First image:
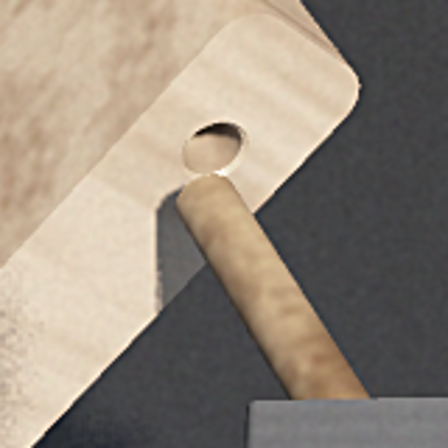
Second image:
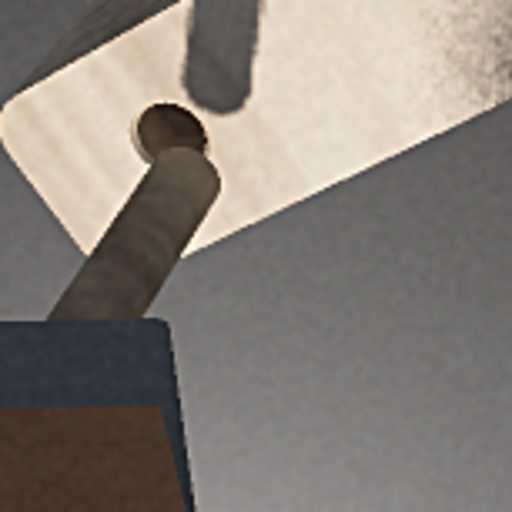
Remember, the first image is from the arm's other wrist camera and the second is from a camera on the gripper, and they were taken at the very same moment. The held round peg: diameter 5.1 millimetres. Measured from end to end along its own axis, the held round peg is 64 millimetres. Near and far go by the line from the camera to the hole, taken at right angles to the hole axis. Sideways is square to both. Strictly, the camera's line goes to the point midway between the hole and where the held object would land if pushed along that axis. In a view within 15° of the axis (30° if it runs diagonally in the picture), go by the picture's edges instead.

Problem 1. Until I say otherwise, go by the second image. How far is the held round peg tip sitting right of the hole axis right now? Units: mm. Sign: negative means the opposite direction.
2.5
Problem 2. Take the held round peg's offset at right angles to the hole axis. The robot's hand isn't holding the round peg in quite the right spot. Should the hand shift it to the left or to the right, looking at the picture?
It should shift it to the left.
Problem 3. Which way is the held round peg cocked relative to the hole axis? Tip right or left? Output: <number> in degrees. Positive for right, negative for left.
0
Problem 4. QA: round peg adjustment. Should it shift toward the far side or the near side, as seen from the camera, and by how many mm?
Far side, 1.3 mm
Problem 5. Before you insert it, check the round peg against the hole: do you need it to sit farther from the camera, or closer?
Farther
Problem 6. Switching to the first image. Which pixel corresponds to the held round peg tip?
(205, 199)
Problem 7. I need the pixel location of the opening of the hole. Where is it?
(214, 152)
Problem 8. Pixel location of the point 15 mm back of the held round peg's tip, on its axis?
(281, 321)
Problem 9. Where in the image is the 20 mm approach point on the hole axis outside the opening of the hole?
(316, 310)
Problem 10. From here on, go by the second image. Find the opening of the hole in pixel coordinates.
(169, 138)
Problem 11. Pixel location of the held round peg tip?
(185, 178)
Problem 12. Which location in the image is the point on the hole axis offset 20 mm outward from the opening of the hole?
(68, 287)
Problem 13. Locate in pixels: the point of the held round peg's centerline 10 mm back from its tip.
(136, 254)
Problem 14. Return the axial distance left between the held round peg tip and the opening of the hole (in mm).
4.8 mm
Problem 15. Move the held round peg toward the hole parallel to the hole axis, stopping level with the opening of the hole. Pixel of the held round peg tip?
(207, 145)
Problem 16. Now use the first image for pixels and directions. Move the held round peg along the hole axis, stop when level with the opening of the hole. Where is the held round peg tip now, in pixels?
(182, 163)
